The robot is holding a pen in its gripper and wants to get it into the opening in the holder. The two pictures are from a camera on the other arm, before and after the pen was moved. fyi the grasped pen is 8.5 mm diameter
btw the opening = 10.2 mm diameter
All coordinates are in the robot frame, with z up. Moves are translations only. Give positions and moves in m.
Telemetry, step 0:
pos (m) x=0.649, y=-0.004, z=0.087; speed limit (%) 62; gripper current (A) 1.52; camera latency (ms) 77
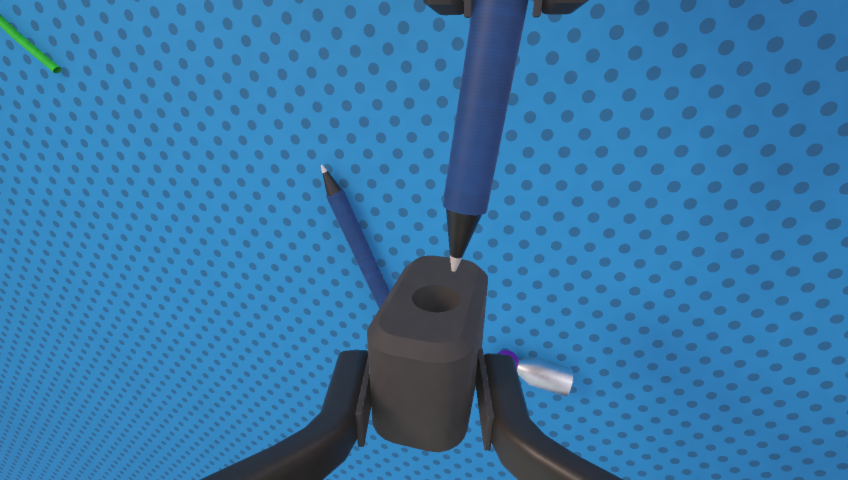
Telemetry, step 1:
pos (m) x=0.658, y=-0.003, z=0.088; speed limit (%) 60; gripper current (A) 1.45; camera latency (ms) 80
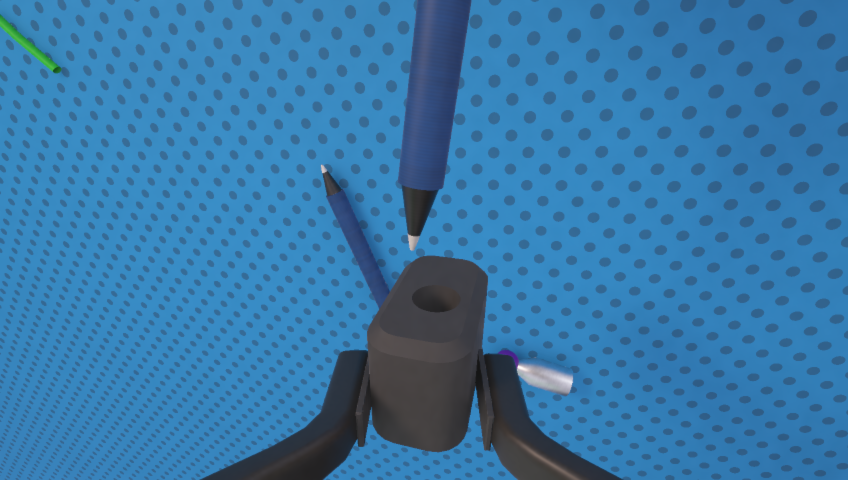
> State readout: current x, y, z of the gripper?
x=0.658, y=-0.003, z=0.088

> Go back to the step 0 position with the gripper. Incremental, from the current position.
x=-0.009, y=-0.001, z=-0.001
